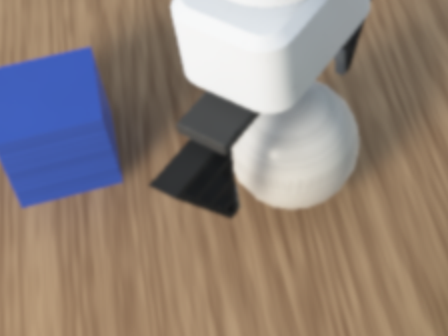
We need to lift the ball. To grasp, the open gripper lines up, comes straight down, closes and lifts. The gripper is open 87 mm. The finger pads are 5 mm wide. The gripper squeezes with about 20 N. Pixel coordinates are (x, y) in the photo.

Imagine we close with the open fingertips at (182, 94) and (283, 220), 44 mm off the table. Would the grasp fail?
Yes
